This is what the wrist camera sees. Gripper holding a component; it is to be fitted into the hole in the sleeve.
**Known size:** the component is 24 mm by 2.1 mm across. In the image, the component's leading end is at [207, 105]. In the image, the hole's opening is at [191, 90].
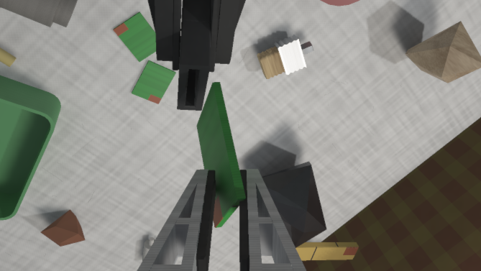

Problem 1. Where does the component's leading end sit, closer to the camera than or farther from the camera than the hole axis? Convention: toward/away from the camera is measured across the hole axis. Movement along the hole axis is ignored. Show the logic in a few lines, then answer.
Leading end at [207, 105], hole at [191, 90]
Gap along the axis ≈ 5.4 mm
Pushed straight in, it lands at [207, 88]
Its miss has a component of 2.6 px closer to the camera
Scale that way ≈ 1.5 px/mm
Offset = 2.6 / 1.5 = 1.7 mm
Answer: closer
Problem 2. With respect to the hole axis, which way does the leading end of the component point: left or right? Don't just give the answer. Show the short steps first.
Leading end at [207, 105]
30 mm back along its center line: [227, 207]
If it were straight, that would be at [205, 211]
The difference has a component of 21.3 px right
At about 3.93 px/mm, that's 21.3 / 3.93 = 5.4 mm
Its rear end leans asin(5.4 / 30) = 10° that way, so its leading end points left
Answer: left
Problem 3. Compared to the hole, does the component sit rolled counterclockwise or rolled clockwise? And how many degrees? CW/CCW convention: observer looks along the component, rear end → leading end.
7° clockwise
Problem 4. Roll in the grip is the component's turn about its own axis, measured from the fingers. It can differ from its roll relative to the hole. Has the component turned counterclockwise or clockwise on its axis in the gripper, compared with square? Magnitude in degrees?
16° clockwise
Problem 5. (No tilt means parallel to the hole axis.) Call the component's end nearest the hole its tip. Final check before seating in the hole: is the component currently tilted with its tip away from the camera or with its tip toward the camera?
It is tilted with its tip 6° away from the camera.
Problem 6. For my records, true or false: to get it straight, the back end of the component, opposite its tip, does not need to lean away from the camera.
False
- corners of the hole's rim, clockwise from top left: [188, 69], [199, 70], [194, 107], [185, 106]
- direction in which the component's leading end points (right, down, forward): [-0.21, -0.85, 0.48]
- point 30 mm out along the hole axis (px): [188, 191]
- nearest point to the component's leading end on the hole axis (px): [191, 107]
